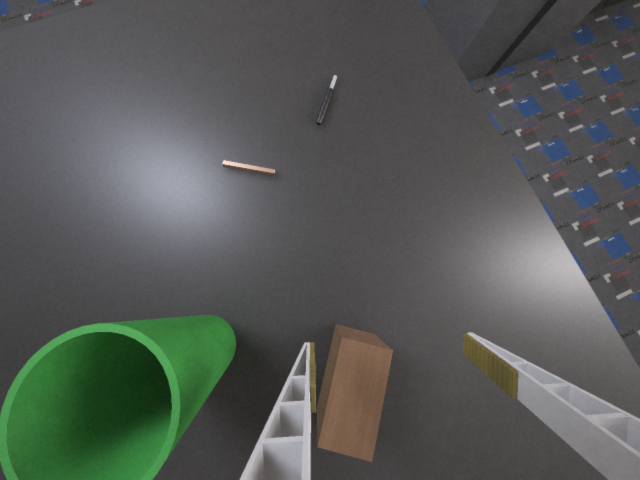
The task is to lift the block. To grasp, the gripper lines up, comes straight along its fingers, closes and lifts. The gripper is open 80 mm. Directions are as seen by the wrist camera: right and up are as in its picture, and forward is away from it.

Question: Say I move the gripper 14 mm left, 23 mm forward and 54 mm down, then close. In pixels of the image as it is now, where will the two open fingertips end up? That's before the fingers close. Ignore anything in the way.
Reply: (292, 421) and (418, 412)

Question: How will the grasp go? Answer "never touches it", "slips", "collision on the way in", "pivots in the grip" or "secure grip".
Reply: never touches it

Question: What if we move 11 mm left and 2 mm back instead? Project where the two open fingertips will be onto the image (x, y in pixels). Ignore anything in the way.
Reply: (293, 354) and (443, 345)

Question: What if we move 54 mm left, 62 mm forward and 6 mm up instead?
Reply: (248, 306) and (348, 301)

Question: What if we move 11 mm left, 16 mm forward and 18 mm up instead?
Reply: (297, 309) and (428, 302)

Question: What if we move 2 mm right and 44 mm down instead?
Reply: (318, 435) and (466, 425)

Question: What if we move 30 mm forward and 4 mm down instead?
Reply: (315, 337) and (434, 330)

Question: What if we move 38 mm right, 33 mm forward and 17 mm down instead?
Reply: (372, 354) and (488, 346)

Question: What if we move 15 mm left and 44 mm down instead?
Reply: (285, 436) and (434, 425)

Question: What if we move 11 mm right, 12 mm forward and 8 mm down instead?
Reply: (333, 357) and (468, 348)
